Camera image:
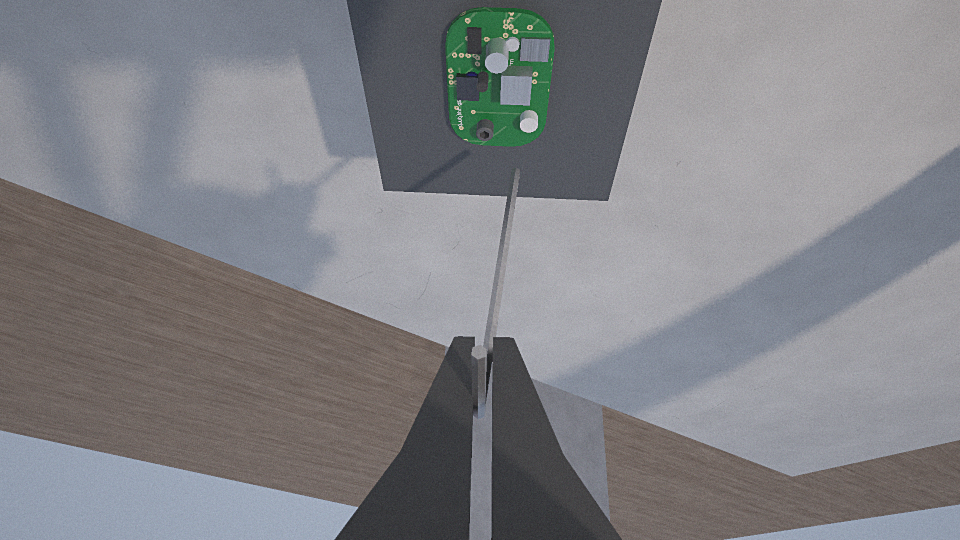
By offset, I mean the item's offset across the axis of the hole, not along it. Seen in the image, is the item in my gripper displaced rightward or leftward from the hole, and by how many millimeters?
Rightward, 10.9 mm

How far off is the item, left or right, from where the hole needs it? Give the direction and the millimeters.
10.9 mm right

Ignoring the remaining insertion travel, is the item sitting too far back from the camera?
No.

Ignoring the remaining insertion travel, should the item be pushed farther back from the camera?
Yes.

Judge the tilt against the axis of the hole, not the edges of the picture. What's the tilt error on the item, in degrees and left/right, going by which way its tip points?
5° right

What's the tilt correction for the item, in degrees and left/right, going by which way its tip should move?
5° left

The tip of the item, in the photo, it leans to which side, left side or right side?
right
